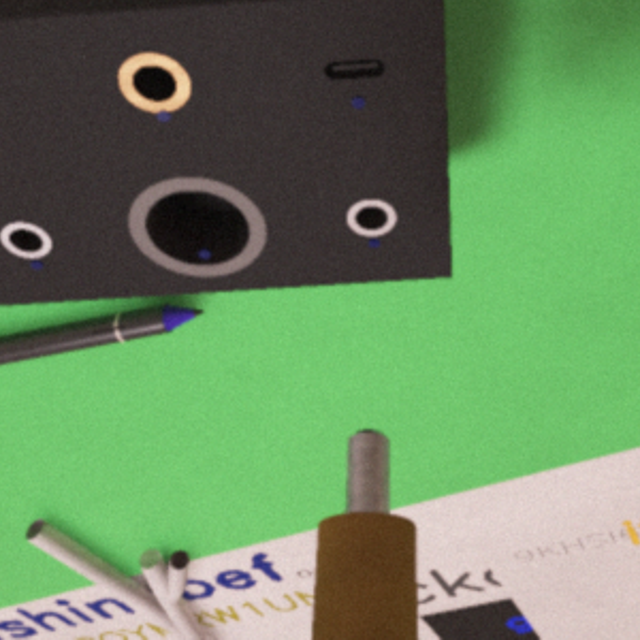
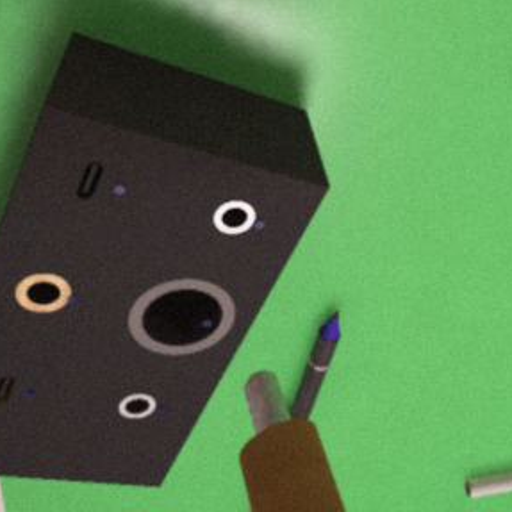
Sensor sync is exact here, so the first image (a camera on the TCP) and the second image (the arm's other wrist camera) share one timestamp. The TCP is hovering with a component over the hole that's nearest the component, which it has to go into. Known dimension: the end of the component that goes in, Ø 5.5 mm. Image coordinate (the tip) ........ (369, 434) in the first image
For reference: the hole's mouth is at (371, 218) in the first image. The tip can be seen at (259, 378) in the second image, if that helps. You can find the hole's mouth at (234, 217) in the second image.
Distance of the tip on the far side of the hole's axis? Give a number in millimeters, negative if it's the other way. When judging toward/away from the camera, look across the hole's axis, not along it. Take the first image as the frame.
2.0
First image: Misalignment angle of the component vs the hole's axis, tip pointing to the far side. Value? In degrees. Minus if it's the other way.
-12
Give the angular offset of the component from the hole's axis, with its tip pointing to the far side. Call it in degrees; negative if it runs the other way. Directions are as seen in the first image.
-12
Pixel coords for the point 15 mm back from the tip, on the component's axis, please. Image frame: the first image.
(366, 563)
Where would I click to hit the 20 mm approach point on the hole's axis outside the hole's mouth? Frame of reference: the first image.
(371, 310)
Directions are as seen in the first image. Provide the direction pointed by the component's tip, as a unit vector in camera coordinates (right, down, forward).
[0.00, -0.74, 0.67]
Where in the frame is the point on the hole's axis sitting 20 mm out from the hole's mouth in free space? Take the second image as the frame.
(241, 286)
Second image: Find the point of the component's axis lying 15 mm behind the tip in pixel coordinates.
(286, 470)
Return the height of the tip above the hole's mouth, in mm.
39.0
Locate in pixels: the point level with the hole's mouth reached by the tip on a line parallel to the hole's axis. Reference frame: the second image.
(242, 221)
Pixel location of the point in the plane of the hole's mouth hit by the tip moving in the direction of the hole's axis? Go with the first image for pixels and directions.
(369, 226)
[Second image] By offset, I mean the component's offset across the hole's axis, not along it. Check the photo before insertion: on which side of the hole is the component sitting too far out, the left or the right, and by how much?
The right, 1.5 mm
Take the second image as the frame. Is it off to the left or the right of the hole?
right
